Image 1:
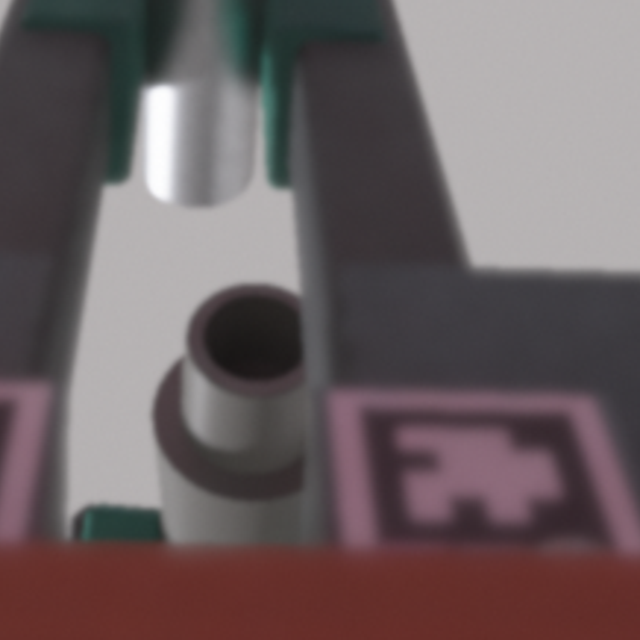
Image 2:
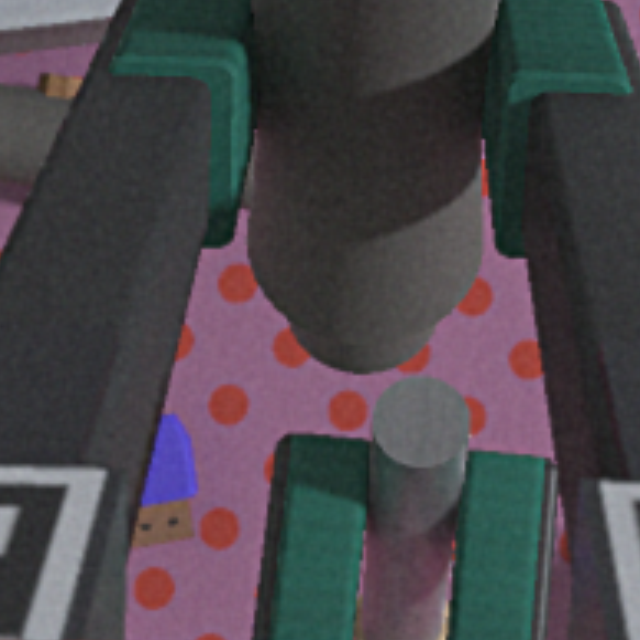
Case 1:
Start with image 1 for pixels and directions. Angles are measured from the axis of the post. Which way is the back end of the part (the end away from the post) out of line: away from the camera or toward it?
Toward it

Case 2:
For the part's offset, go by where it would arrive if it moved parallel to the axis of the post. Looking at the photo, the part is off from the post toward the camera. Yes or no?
Yes

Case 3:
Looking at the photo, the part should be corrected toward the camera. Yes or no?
No

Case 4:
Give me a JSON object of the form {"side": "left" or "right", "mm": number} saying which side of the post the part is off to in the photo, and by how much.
{"side": "right", "mm": 8.1}
